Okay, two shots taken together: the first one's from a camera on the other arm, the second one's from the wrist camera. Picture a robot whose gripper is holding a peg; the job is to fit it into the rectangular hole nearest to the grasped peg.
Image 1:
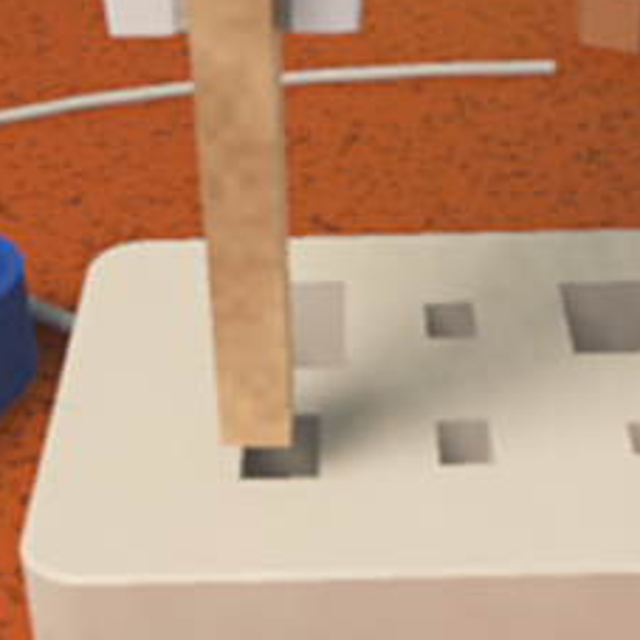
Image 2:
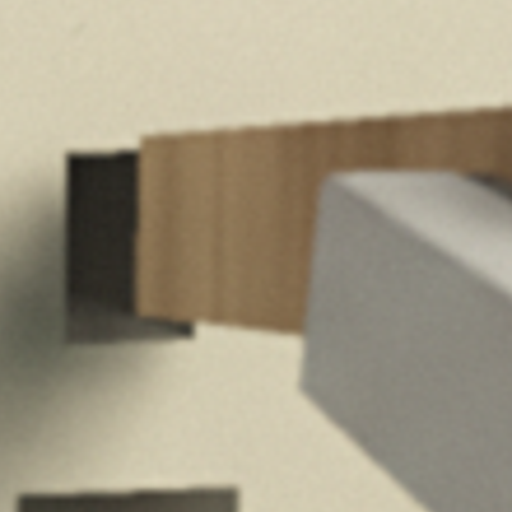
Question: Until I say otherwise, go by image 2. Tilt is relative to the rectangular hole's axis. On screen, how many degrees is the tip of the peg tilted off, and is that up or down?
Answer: 5°, down
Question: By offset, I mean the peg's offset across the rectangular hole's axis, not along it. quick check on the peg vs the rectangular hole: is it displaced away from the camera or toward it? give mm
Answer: away from the camera, 1.6 mm
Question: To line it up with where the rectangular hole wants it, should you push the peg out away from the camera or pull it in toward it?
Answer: Pull in
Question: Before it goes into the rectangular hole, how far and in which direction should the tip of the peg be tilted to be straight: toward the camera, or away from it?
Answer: 2° toward the camera
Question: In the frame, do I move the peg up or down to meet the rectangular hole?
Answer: down
